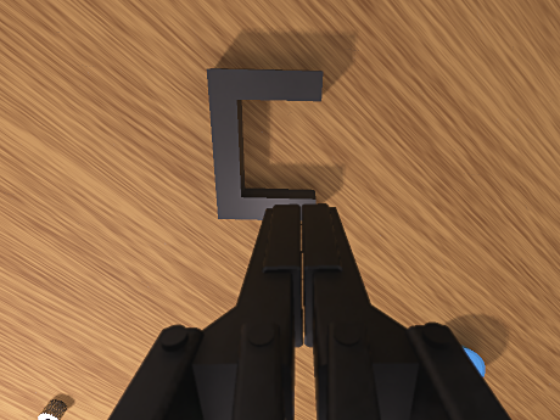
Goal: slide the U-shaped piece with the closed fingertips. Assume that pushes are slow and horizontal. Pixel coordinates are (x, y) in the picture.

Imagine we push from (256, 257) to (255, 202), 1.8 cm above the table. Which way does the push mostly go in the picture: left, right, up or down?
up

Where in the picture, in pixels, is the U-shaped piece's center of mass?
(254, 148)

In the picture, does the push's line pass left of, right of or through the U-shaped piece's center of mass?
Through it

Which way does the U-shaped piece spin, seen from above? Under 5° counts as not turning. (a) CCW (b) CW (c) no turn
c
